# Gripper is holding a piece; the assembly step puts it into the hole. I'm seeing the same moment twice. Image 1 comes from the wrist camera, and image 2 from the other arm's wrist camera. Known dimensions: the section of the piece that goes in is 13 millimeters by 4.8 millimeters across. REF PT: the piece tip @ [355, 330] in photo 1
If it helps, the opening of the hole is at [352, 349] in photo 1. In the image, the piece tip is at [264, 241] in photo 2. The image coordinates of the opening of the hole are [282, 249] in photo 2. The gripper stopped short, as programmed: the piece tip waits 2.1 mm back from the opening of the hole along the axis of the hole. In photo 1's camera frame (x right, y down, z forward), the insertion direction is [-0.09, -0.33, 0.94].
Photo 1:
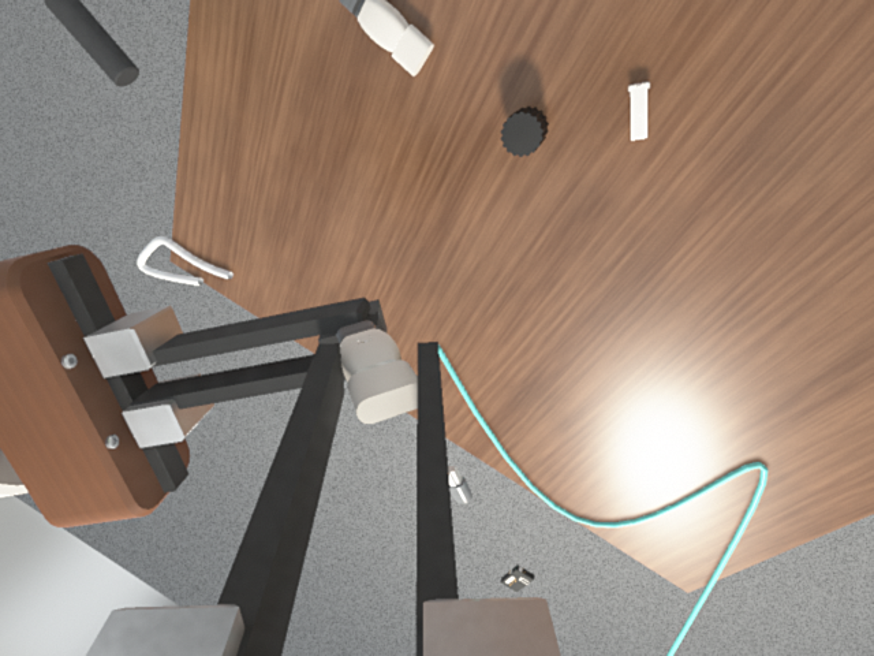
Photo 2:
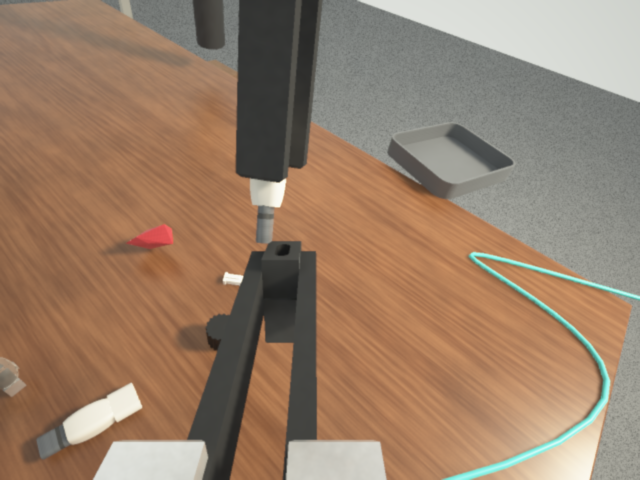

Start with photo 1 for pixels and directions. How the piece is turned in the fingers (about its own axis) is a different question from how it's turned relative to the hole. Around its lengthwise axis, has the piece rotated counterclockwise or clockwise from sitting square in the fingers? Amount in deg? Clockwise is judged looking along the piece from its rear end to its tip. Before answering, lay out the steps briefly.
Across its tip, its midline runs from [337, 335] to [372, 325]
Square in the fingers, that would run from [337, 332] to [373, 328]
So it's rolled about 10° counterclockwise
Final answer: 10° counterclockwise
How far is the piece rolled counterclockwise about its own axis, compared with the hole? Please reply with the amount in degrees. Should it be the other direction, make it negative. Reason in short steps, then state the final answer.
Across its tip, its midline runs from [337, 335] to [372, 325]
Matched to the hole, that would run from [338, 335] to [372, 324]
So it's rolled about 2° clockwise
Final answer: -2
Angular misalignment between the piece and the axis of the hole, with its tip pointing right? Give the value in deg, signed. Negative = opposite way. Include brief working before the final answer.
Tip at [355, 330]
50 mm back along its center line: [391, 402]
If it were straight, that would be at [342, 401]
The difference has a component of 48.9 px right
At about 4.18 px/mm, that's 48.9 / 4.18 = 11.7 mm
Its rear end leans asin(11.7 / 50) = 14° that way, so its tip points left
Final answer: -14
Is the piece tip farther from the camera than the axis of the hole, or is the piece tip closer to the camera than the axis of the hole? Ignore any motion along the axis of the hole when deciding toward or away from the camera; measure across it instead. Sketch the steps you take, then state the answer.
Photo 1: tip at [355, 330], hole at [352, 349]
Photo 2: tip at [264, 241], hole at [282, 249]
Let g be the gap along the axis, d the offset away from photo 1's camera, and s the offset to the right in photo 1
s ≈ -0.3 mm
In photo 1 it looks -6.5 mm out along the axis: 0.38 g + 0.92 d = -6.5
In photo 2 it looks 3.2 mm out along the axis: 0.94 g - 0.17 d + 0.28 s = 3.2
Solving: g = 2.1 mm, d = -7.9 mm
Final answer: closer
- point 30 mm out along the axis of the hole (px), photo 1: [345, 389]
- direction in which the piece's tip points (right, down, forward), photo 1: [-0.32, -0.34, 0.89]
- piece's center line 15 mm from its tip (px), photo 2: [266, 201]
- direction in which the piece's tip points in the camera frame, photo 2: [-0.08, 0.99, 0.08]
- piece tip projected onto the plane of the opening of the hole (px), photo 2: [264, 247]
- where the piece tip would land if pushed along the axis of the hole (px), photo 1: [355, 328]
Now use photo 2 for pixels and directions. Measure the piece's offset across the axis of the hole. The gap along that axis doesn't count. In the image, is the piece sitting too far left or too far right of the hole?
Left
